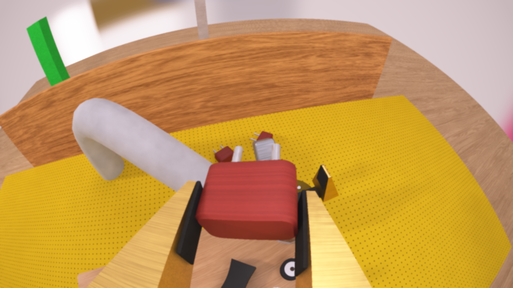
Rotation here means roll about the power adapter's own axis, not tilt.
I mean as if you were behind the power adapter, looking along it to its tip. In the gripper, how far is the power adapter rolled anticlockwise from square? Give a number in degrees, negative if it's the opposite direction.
+11
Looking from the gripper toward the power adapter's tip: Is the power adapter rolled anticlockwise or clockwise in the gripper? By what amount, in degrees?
11 degrees anticlockwise
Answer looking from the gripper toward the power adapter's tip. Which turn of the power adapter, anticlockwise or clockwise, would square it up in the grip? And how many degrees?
11 degrees clockwise
